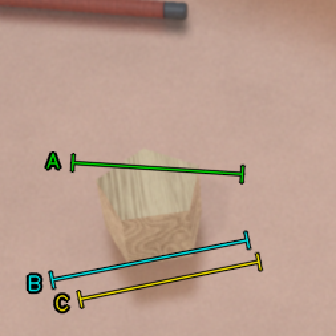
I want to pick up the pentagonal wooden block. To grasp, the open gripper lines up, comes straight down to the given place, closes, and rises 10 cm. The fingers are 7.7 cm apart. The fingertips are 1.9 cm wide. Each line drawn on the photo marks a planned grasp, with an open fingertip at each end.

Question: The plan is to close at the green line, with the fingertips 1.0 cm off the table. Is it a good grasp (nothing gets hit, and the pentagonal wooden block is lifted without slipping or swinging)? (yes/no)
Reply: no
